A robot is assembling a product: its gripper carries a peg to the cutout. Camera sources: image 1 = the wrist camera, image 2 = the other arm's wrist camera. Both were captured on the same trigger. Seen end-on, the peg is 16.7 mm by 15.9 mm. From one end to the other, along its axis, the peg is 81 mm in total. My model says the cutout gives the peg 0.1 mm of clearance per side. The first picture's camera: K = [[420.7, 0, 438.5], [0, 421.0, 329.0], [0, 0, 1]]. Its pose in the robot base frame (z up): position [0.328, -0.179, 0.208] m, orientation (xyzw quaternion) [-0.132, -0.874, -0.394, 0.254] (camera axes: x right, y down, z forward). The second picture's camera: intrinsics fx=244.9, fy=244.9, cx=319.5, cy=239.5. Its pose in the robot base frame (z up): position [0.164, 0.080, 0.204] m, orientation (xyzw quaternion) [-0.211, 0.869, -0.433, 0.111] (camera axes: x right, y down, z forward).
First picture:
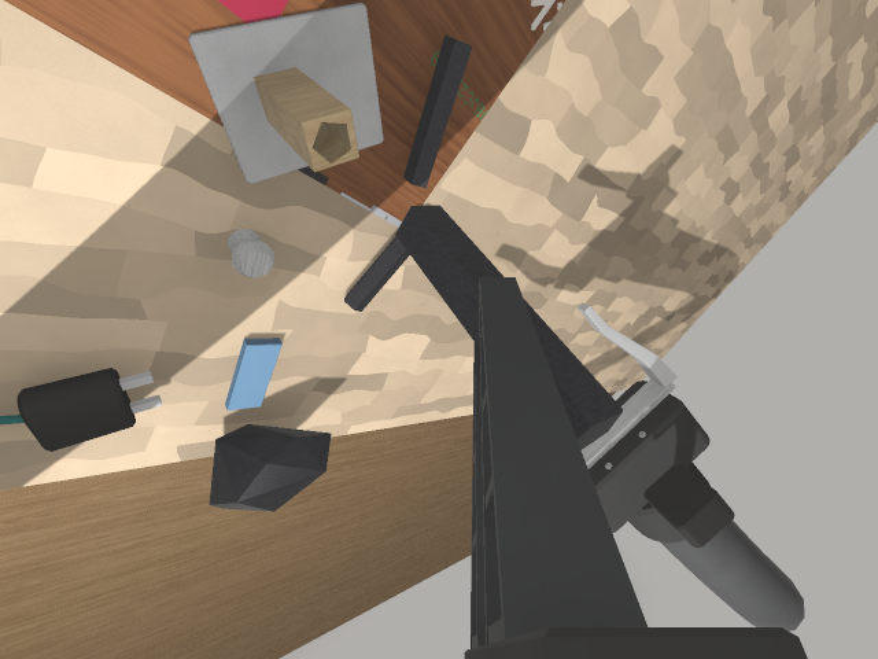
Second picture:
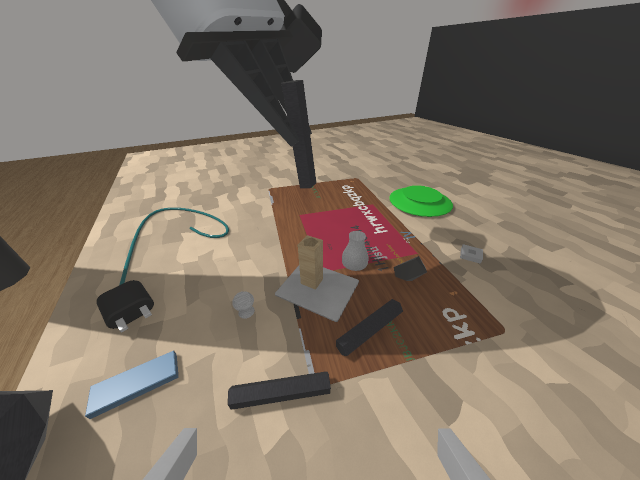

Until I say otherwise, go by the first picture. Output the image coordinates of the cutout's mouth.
(332, 141)

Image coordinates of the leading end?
(419, 225)

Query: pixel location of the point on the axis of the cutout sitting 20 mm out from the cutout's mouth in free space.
(354, 161)

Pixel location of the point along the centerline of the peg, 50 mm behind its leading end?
(509, 335)

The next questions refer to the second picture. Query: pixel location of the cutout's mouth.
(310, 242)

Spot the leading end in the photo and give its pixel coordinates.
(307, 185)

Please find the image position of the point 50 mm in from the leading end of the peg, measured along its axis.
(298, 127)

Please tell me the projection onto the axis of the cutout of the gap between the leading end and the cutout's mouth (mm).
67 mm

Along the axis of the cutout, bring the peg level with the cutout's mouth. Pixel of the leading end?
(309, 242)

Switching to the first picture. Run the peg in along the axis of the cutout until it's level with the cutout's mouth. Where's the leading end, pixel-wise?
(333, 145)

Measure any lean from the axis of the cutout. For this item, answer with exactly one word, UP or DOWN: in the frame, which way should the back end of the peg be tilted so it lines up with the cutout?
UP

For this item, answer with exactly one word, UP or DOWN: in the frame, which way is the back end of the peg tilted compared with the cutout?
DOWN

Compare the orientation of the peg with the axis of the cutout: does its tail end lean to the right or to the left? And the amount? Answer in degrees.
Left, 5°

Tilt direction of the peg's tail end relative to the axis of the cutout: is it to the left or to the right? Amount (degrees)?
Left, 5°

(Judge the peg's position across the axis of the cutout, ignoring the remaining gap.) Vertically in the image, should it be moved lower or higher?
Higher

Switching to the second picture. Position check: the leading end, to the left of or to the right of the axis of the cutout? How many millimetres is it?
Left, 1 mm
